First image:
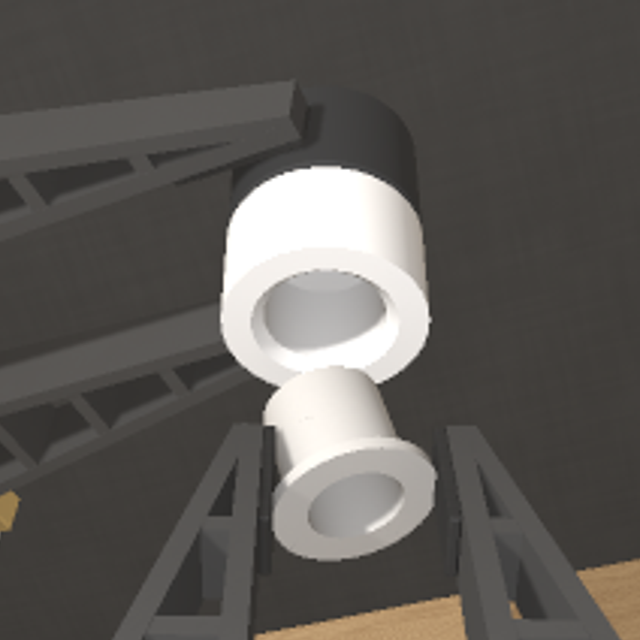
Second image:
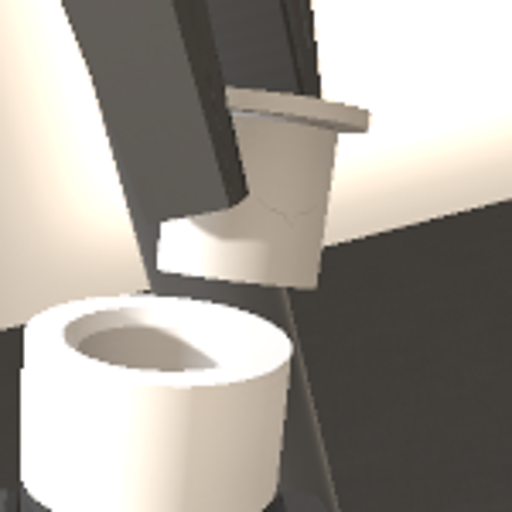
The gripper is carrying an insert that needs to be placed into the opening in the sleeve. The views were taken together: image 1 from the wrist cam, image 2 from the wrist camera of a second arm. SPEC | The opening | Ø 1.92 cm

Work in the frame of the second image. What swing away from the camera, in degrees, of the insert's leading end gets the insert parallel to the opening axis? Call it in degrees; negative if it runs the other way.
14
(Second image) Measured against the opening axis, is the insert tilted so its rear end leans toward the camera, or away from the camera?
Away
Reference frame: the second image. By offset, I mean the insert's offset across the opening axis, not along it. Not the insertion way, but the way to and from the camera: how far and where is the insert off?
4 mm too close to the camera
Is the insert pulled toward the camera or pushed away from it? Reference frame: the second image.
pulled
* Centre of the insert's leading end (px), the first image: (321, 408)
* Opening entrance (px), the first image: (325, 324)
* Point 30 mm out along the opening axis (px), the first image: (325, 479)
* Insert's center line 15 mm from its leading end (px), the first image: (347, 481)
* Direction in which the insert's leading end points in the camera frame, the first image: [-0.24, -0.70, 0.67]
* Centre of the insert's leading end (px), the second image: (235, 277)
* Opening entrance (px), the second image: (157, 337)
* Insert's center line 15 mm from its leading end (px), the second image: (253, 144)
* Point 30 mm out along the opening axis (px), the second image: (174, 81)
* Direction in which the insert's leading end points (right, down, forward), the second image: [-0.12, 0.97, 0.19]
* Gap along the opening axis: 9 mm
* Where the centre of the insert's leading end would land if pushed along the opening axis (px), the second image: (229, 352)
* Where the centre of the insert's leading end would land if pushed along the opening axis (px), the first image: (321, 365)
